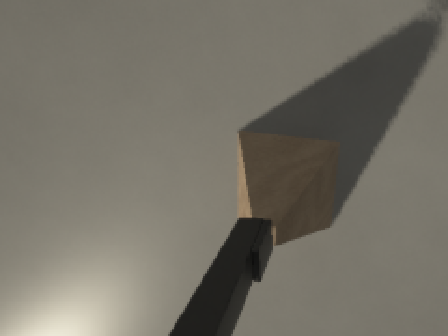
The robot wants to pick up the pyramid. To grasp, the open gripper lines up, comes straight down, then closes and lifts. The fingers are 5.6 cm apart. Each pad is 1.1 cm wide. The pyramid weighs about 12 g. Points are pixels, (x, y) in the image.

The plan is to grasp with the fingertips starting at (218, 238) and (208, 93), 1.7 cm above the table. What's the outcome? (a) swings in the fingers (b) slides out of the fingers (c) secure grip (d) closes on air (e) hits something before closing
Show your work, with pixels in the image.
Way in: clear.
Between the pads: nothing. They close 0.4 cm to the side of it.
Answer: d
